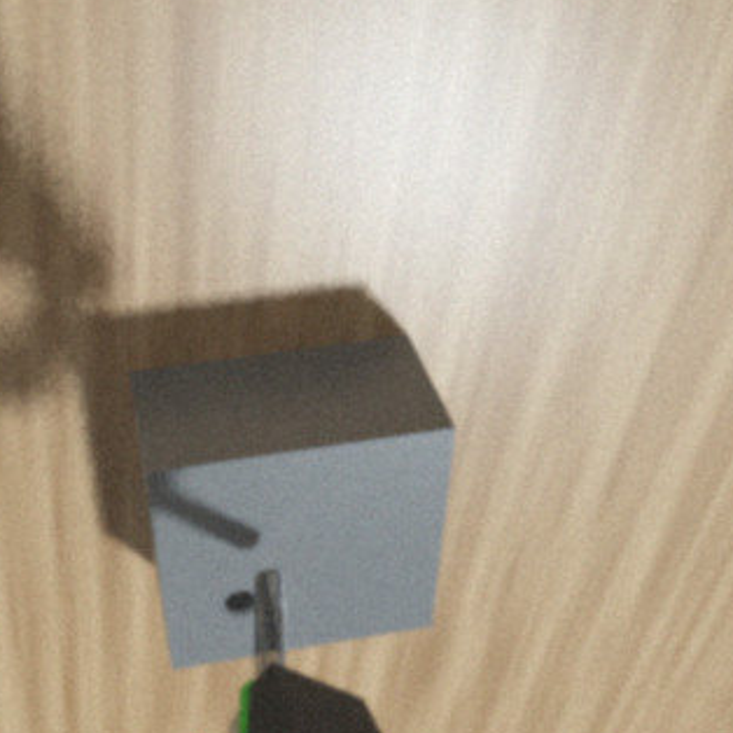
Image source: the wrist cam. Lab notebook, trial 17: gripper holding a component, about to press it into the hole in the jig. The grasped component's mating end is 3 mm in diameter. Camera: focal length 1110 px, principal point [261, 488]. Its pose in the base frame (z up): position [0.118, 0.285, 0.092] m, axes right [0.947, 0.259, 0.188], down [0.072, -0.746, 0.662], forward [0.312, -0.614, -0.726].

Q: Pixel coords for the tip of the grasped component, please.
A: [269, 578]

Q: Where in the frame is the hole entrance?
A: [240, 604]

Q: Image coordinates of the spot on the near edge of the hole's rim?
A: [238, 594]

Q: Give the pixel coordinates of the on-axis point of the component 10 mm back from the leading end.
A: [270, 657]

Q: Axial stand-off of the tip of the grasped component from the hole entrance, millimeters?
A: 3.9 mm

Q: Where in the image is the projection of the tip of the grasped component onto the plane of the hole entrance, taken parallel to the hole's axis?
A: [262, 550]

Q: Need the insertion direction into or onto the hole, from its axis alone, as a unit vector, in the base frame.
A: [0.00, 0.00, -1.00]

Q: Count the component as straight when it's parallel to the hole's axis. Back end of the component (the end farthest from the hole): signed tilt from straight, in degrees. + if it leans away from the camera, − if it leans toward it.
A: -4°

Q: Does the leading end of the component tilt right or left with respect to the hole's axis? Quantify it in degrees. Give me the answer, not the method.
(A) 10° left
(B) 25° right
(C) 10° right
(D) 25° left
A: C

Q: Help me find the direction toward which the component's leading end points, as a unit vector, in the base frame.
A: [0.19, 0.01, -0.98]

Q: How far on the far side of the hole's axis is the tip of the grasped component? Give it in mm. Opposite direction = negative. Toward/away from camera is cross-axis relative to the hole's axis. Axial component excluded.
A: -7.1

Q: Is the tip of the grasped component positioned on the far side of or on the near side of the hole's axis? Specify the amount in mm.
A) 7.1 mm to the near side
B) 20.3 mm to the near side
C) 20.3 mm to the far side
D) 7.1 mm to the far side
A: A
